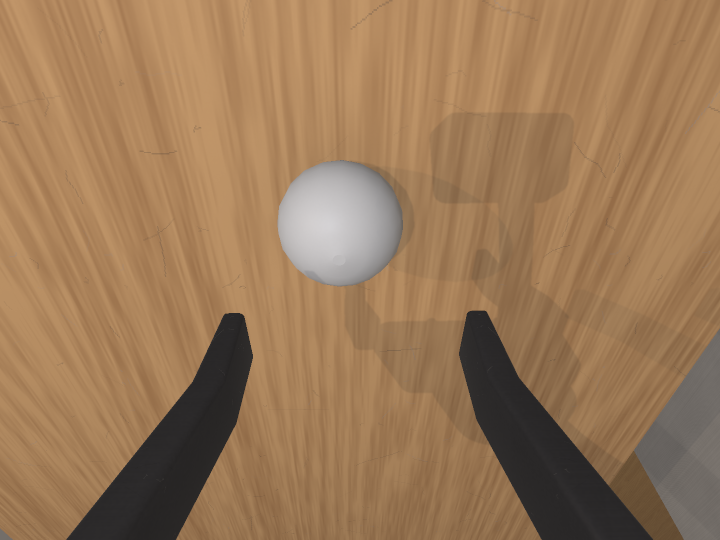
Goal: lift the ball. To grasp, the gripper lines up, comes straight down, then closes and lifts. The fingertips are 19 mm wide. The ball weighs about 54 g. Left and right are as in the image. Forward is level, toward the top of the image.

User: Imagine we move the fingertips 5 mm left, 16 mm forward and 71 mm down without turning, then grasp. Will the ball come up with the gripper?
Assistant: No.

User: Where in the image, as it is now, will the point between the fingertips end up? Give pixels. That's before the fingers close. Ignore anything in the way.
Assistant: (343, 181)

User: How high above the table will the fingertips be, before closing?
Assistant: 34 mm
